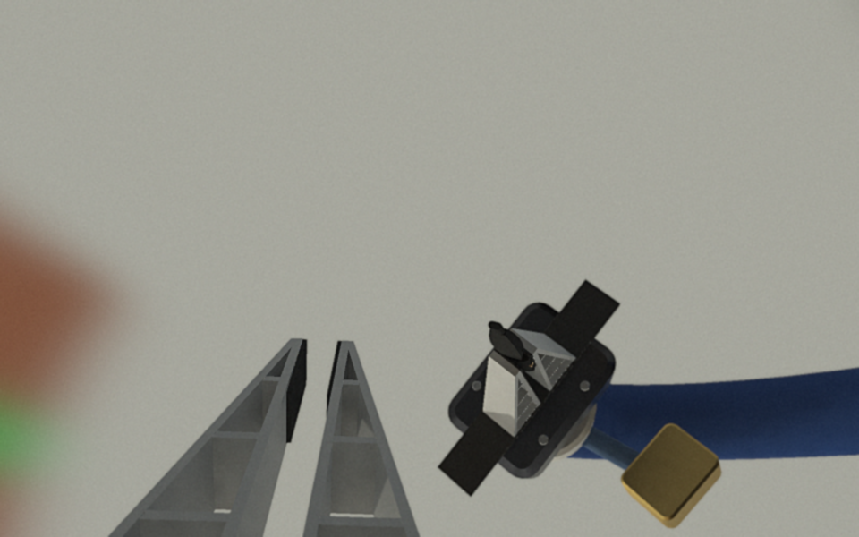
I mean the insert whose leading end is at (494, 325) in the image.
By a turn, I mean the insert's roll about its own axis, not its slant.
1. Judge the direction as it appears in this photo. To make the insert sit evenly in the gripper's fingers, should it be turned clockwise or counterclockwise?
clockwise

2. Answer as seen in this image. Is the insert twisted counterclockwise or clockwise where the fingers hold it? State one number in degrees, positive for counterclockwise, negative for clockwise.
+23

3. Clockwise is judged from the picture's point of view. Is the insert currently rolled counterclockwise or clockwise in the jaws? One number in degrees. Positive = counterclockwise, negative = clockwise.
+23
